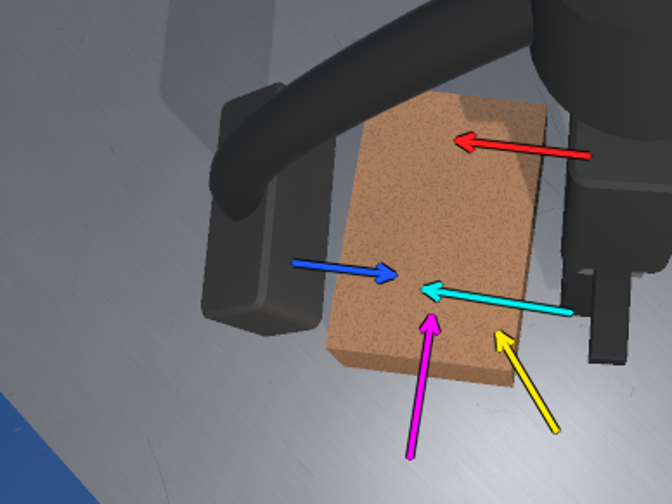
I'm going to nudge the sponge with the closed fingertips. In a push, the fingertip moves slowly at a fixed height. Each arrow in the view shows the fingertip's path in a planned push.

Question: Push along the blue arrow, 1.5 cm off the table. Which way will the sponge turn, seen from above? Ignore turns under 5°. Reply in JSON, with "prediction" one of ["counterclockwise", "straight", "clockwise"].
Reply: {"prediction": "counterclockwise"}
